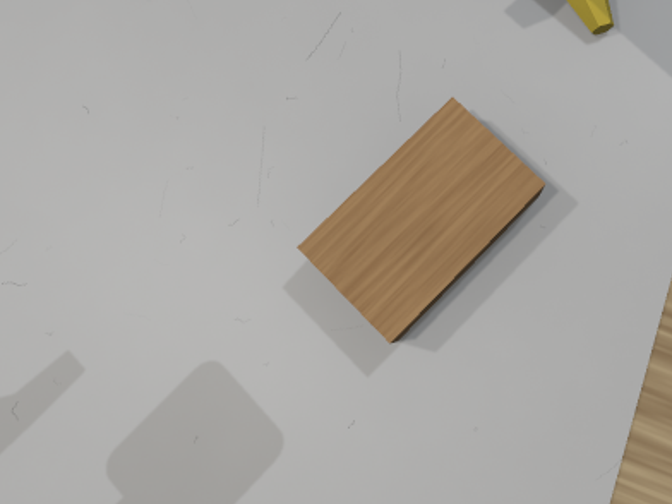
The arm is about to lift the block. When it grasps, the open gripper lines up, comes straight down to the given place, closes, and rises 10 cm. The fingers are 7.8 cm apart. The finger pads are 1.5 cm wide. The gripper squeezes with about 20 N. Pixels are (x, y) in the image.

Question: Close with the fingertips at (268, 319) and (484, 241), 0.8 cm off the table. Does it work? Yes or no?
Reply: No
